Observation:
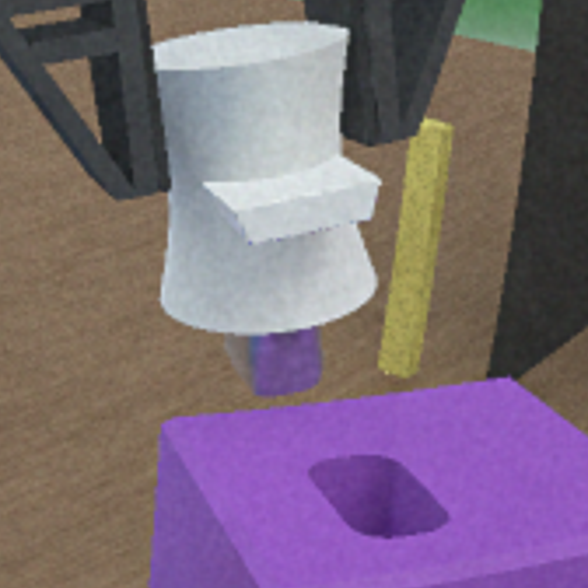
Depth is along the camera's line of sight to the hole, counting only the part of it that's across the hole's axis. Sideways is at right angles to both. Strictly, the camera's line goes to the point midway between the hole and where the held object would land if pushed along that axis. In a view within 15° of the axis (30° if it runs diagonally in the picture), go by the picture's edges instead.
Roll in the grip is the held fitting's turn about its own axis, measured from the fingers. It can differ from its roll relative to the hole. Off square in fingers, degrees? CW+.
+4.1°

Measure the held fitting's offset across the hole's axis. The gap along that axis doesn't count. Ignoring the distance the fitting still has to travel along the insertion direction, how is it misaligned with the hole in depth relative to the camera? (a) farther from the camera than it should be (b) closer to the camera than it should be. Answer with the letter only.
a

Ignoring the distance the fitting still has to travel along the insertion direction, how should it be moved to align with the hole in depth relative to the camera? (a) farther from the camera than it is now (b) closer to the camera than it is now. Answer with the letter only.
b

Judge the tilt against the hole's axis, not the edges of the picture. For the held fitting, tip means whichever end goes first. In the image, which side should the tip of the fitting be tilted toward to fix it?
Left

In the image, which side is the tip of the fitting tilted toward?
Right

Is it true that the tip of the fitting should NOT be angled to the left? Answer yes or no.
no

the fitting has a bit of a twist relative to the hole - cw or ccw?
cw

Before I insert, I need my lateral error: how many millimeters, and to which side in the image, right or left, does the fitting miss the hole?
8.6 mm, left

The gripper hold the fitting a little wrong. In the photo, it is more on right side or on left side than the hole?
Left side
